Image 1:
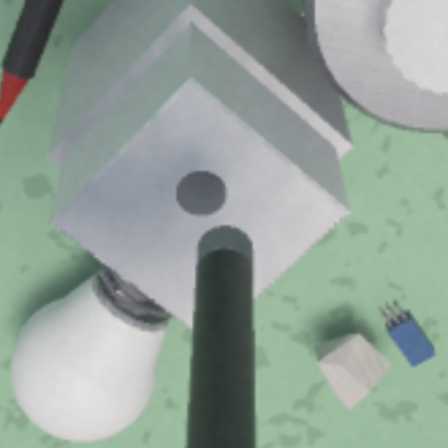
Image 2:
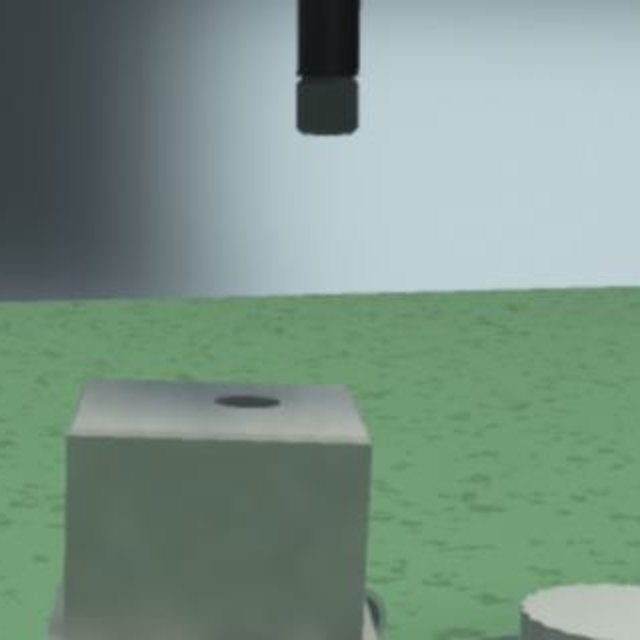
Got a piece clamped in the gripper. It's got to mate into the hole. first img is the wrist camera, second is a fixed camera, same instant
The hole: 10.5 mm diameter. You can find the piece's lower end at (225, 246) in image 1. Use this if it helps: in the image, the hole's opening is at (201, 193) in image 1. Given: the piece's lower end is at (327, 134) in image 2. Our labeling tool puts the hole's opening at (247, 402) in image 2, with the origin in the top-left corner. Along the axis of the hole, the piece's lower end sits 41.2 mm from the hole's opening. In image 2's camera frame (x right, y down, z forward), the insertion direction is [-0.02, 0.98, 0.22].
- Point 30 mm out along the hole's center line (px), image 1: (202, 269)
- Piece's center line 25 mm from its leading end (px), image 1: (223, 329)
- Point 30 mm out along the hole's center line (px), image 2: (254, 208)
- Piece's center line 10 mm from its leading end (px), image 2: (328, 68)
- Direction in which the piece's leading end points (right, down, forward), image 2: [0.00, 0.98, 0.20]
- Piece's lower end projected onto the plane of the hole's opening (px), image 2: (315, 398)
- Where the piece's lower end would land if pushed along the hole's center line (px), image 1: (221, 144)

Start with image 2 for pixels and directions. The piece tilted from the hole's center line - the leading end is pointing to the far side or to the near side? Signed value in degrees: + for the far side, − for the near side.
-1

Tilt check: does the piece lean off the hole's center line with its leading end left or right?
Right

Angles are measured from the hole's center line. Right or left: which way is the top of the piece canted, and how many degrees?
Left, 2 degrees

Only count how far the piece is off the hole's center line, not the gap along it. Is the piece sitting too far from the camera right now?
Yes

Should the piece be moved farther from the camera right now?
No
